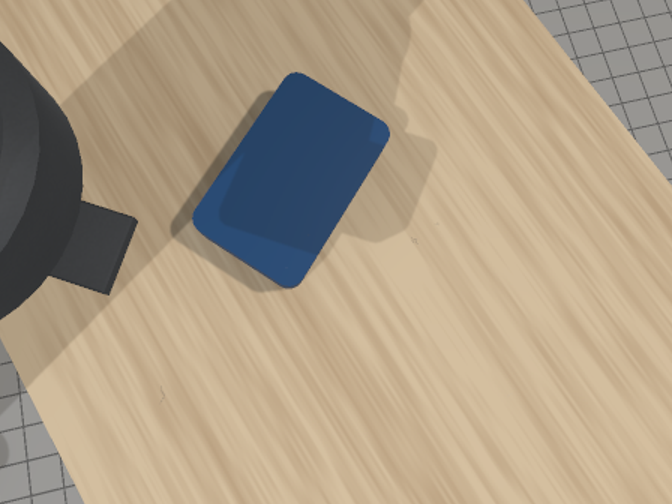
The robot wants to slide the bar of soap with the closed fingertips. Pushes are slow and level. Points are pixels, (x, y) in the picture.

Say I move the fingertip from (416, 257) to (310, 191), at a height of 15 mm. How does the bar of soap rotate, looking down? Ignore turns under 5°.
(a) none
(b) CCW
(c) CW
a

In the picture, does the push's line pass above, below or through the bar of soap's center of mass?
Through it

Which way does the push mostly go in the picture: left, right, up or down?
left
